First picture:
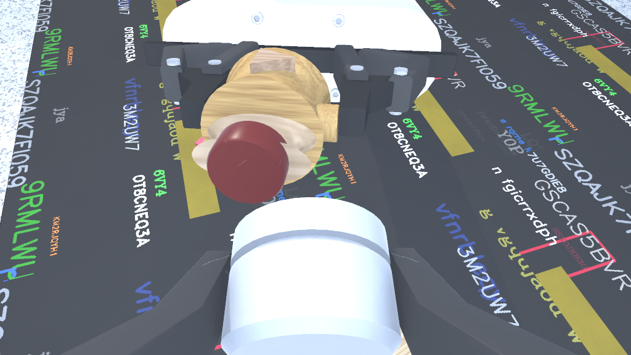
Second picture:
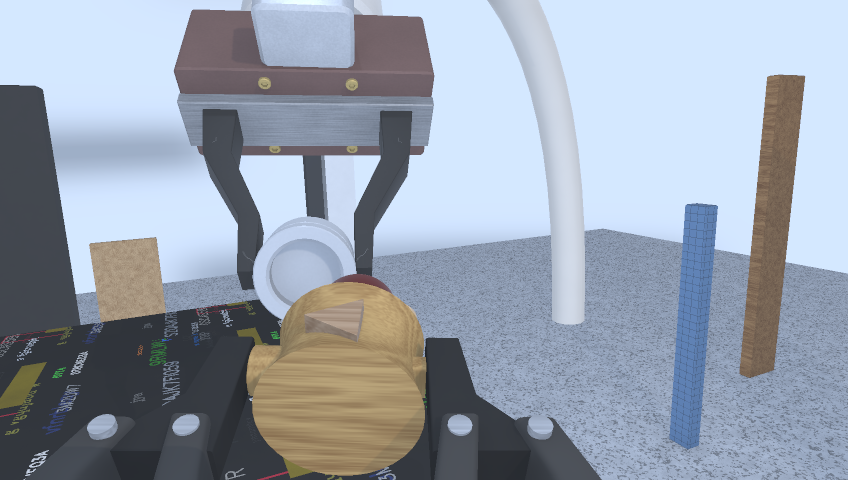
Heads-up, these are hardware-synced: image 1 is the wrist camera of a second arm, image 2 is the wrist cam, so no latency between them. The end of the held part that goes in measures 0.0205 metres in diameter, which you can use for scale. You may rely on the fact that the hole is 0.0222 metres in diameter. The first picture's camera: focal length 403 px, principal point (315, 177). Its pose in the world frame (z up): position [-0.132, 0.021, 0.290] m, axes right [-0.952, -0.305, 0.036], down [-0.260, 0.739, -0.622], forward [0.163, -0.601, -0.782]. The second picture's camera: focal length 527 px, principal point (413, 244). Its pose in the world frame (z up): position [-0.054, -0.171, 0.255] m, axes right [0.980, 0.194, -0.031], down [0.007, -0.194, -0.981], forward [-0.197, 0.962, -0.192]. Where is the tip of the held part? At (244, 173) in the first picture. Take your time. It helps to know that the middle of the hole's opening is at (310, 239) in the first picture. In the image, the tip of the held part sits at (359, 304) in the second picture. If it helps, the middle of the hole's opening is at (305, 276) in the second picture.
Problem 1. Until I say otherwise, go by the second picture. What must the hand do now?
Swing the held part's tail end 8° right and 16° toward the top of the picture, pivoting on its tip. Move the held part 16.3 mm left and 3.3 mm toward the top of the picture. Then guide it straight in.
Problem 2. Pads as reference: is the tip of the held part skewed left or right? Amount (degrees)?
2° right
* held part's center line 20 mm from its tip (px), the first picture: (262, 134)
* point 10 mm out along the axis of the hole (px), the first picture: (309, 201)
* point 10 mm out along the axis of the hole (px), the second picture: (302, 284)
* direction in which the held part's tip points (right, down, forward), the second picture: [0.01, -0.44, 0.90]
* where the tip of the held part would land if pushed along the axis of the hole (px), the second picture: (357, 284)
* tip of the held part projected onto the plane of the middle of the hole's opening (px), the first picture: (236, 248)
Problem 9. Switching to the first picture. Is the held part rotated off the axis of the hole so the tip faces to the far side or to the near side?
near side
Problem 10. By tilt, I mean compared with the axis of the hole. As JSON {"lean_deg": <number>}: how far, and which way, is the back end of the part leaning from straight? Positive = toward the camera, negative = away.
{"lean_deg": -15}
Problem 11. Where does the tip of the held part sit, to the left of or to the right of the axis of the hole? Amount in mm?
15.9 mm left
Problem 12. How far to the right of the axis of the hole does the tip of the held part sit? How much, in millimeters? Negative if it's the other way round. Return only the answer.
-15.9
